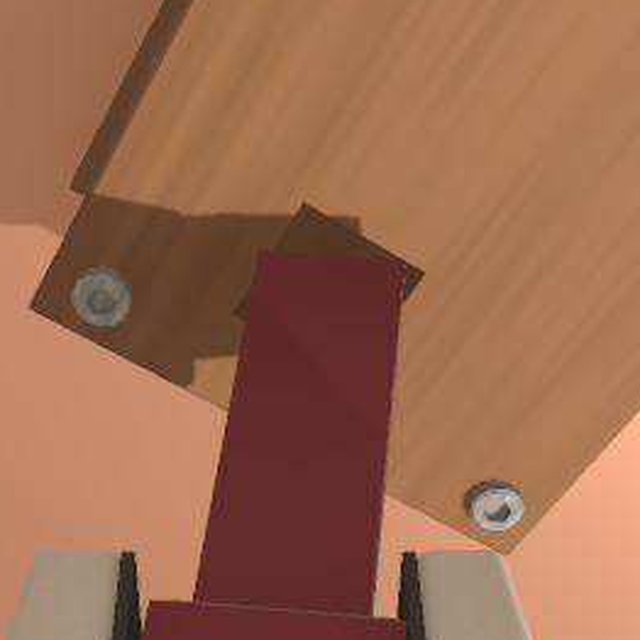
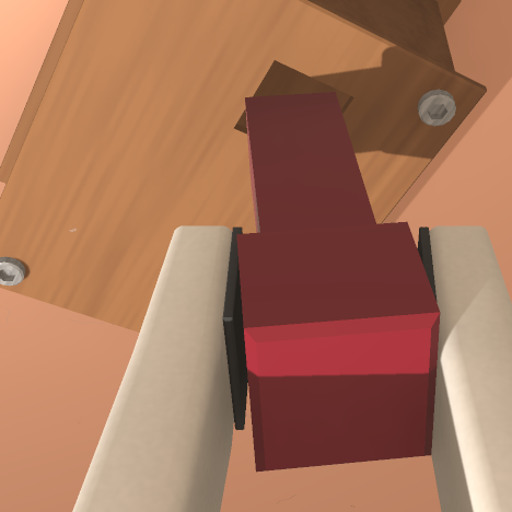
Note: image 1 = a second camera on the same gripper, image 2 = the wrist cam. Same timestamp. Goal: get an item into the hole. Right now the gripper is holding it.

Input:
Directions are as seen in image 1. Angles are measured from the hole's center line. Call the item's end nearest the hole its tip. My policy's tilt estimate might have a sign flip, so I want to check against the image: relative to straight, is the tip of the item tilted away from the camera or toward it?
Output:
The tip is tilted toward the camera.
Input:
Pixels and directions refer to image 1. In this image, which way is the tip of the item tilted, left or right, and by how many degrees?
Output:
Right, 4 degrees
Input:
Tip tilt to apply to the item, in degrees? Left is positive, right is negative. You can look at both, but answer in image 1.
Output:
+4°
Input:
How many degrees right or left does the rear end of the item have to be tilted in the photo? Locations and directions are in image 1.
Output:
4° right.
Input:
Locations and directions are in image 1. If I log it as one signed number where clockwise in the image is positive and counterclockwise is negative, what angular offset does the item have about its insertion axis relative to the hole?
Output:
-30°
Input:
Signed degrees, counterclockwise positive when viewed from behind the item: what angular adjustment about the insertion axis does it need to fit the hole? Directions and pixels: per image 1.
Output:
-30
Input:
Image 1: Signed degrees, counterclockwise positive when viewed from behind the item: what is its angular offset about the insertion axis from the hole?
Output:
+30
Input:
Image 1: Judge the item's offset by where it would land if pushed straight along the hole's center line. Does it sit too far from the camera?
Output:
No.
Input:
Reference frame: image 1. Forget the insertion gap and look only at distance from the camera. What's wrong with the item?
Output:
Too close to the camera.
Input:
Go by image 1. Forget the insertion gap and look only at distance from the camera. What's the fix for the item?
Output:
Move it away from the camera.
